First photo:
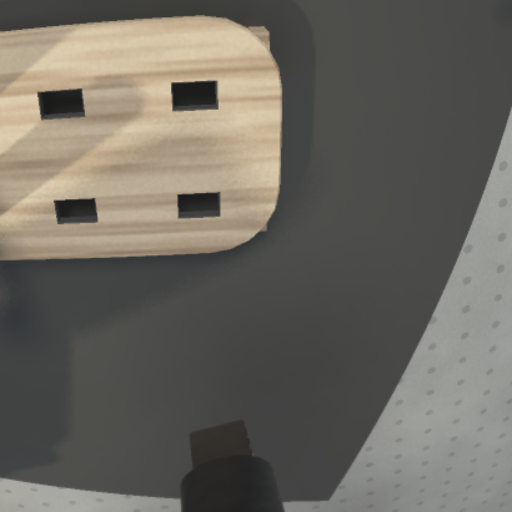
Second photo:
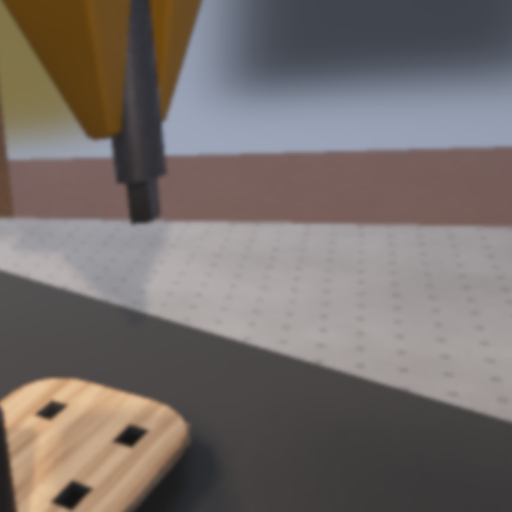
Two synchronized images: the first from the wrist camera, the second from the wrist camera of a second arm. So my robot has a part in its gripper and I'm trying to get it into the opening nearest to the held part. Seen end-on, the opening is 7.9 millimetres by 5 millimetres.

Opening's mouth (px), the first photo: [198, 205]
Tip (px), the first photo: [219, 435]
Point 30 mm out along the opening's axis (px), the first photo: [209, 301]
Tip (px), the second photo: [146, 219]
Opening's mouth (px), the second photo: [130, 435]
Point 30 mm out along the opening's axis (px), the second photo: [126, 318]
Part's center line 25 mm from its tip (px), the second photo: [130, 81]
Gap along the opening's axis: 52 mm
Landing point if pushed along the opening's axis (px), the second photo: [150, 441]
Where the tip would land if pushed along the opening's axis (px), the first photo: [200, 226]
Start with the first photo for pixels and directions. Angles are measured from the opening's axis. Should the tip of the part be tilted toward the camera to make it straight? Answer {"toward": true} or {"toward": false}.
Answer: {"toward": true}
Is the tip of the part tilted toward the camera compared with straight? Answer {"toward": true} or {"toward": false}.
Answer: {"toward": false}
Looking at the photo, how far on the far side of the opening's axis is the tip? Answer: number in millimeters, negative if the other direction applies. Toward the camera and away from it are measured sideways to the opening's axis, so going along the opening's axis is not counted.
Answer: 5
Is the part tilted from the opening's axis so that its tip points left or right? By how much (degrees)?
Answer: Left, 4°
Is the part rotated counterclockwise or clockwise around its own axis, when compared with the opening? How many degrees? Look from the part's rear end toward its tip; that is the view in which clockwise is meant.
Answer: Counterclockwise, 14°
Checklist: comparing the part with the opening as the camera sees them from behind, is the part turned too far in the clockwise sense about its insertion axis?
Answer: No
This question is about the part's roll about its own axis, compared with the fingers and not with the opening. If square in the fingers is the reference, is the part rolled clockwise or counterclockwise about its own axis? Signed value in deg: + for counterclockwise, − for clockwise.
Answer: 20
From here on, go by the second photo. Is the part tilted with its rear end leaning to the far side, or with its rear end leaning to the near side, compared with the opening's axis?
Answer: Far side
